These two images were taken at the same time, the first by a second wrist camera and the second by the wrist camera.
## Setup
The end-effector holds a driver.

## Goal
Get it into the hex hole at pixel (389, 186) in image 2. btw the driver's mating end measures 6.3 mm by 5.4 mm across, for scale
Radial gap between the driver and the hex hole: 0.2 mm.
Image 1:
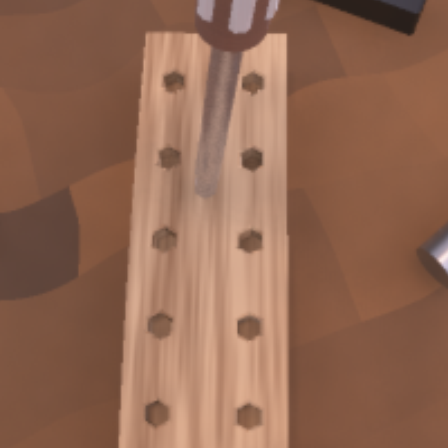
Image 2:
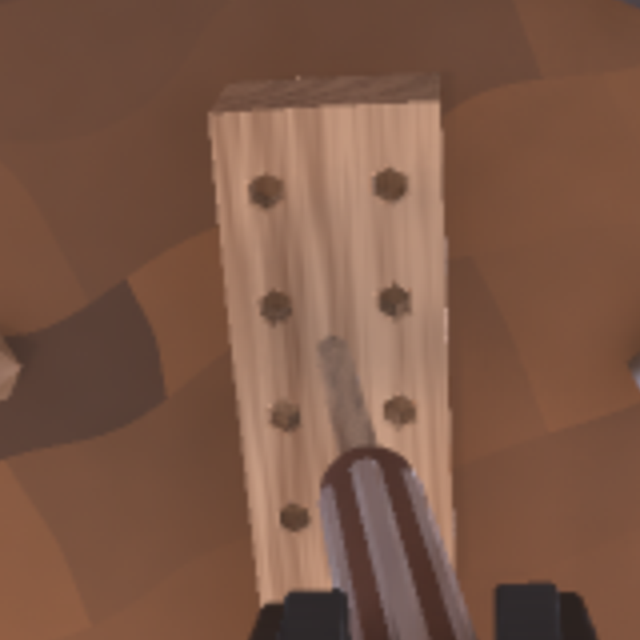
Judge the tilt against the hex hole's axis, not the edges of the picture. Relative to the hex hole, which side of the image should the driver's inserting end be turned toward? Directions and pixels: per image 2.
Right
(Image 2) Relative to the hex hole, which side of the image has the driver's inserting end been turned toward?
Left
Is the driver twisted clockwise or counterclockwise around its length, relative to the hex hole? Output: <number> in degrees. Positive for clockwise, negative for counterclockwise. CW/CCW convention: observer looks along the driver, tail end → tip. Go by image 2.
0
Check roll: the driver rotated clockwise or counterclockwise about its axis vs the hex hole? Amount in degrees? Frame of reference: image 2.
0°
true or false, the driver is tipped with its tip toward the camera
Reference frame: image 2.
false
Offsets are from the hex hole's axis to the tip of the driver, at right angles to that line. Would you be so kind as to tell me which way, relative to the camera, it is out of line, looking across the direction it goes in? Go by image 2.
Away from the camera
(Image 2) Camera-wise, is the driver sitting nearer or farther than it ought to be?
farther
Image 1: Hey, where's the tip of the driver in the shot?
(205, 188)
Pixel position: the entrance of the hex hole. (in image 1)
(252, 81)
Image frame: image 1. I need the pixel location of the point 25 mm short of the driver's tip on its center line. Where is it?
(212, 144)
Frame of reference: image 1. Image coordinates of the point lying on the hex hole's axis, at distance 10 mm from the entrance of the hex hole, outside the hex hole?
(251, 65)
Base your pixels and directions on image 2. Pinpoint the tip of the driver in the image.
(332, 350)
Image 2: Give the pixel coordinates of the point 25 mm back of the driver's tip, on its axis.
(342, 389)
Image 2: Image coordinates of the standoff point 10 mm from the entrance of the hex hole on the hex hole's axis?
(387, 202)
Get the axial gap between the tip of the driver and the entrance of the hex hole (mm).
0.6
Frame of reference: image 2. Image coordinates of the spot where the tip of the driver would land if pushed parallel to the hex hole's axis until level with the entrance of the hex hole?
(332, 348)
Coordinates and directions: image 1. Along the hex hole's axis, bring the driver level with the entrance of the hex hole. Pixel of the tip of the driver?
(205, 189)
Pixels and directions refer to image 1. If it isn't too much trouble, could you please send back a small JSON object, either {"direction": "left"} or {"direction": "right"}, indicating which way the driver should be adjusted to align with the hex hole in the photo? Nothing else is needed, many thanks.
{"direction": "right"}
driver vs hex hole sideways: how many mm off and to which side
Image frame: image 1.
16.3 mm, left
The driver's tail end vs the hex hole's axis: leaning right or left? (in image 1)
Right
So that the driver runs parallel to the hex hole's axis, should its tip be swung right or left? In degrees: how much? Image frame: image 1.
9° right
